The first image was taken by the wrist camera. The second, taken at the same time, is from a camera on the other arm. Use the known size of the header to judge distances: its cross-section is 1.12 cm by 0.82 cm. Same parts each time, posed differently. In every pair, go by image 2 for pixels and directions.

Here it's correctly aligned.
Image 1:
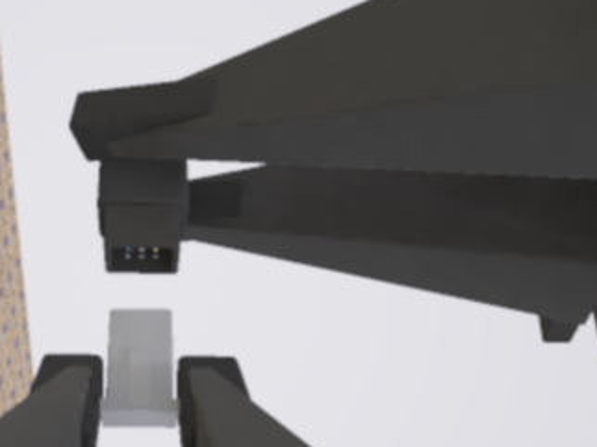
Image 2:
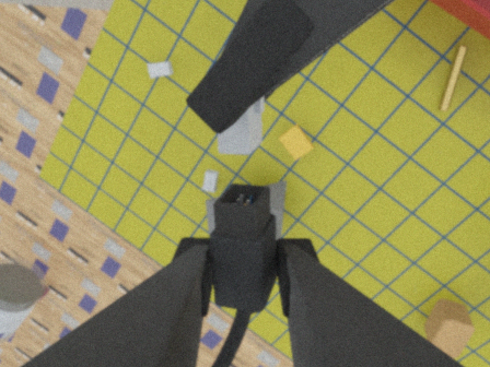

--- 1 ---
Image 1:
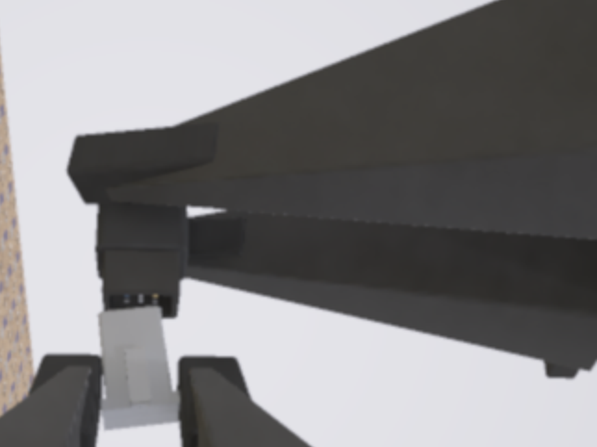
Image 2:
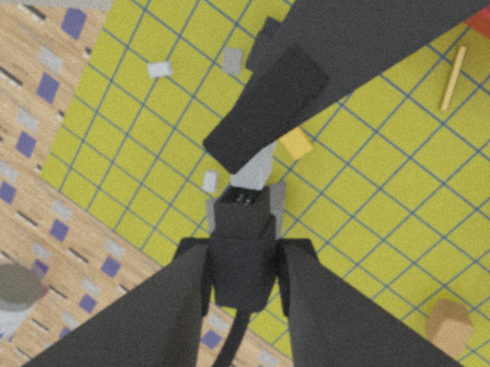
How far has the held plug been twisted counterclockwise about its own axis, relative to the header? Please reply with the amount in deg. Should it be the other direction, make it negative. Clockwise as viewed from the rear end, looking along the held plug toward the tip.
0

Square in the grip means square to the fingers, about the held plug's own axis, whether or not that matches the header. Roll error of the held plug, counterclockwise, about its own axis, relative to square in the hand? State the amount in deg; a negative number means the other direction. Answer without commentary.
0

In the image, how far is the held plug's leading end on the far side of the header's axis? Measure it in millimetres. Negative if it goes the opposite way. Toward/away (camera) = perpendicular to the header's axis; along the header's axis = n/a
1.3
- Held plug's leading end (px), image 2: [251, 178]
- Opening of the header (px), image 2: [242, 194]
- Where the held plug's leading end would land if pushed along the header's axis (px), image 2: [252, 191]
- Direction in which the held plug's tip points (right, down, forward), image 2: [-0.02, 0.85, 0.53]

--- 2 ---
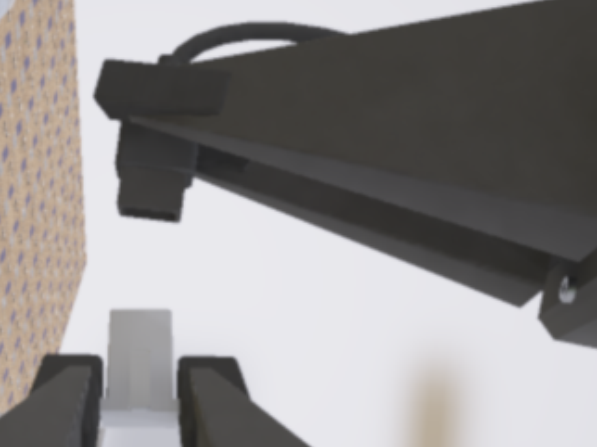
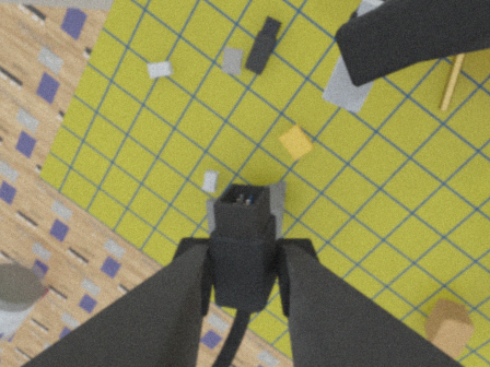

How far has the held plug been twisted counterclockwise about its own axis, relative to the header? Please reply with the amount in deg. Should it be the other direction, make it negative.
0

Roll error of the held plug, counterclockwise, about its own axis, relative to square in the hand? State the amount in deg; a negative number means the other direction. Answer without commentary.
0

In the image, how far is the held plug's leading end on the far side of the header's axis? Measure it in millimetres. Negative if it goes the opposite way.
-6.3
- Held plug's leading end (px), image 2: [342, 98]
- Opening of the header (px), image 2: [242, 194]
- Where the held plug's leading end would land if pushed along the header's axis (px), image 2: [335, 206]
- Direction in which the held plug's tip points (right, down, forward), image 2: [-0.30, 0.77, 0.57]

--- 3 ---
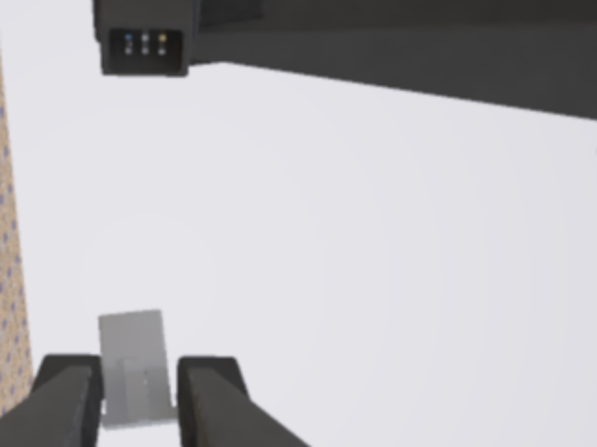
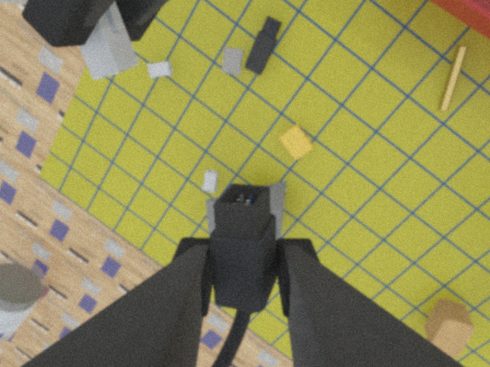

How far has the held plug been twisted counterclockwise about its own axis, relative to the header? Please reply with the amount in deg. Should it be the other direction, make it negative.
4

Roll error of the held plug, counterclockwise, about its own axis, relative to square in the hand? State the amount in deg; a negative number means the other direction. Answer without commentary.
4

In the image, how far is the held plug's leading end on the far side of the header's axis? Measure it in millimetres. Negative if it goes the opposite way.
15.7
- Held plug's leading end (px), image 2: [117, 71]
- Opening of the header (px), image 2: [242, 194]
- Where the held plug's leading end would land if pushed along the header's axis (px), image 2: [134, 181]
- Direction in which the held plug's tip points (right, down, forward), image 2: [0.27, 0.87, 0.42]
